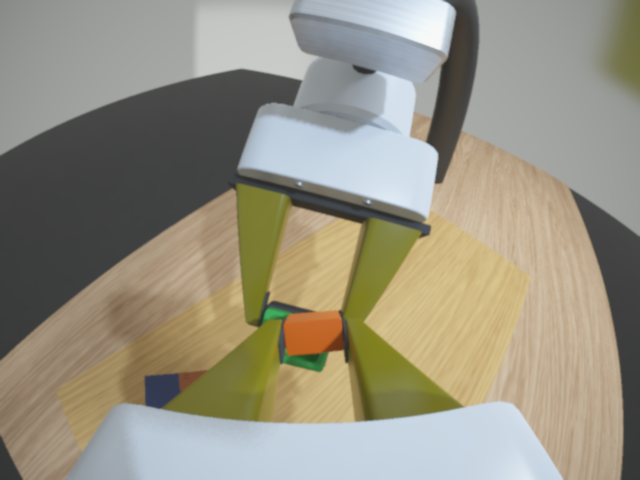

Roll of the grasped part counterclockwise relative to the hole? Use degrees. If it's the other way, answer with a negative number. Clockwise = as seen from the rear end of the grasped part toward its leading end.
20

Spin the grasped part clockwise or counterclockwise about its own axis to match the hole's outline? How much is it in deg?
20 deg clockwise

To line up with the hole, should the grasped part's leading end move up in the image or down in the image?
down

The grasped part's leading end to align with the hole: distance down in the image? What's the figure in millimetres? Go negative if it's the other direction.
9.1

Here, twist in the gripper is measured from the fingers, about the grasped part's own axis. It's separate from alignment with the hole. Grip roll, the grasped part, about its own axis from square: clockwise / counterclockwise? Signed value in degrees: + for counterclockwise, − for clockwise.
4
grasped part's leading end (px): [314, 326]
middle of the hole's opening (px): [294, 342]
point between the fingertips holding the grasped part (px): [314, 328]
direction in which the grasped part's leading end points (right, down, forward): [0.00, 0.07, 1.00]
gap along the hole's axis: 4.0 mm
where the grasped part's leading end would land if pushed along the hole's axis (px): [314, 324]
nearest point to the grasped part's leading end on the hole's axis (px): [293, 344]
